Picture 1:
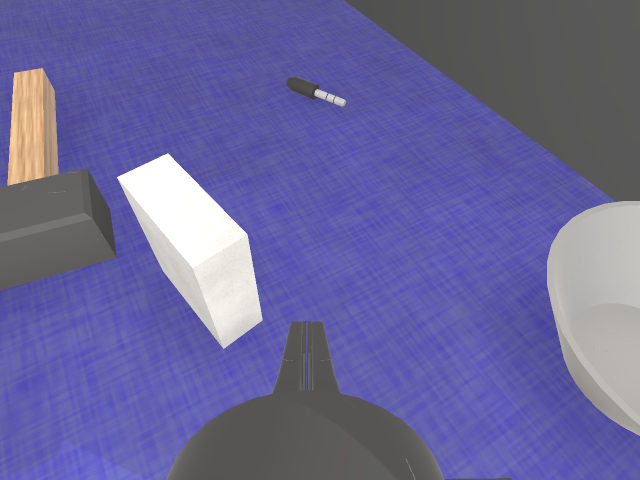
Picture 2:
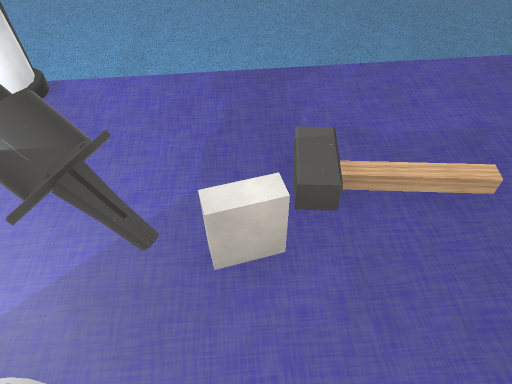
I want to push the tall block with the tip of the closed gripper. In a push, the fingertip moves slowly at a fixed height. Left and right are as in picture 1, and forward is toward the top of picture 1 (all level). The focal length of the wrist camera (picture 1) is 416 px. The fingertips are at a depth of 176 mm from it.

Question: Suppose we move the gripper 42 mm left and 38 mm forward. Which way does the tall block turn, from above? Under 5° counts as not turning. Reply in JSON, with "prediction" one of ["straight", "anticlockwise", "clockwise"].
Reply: {"prediction": "straight"}
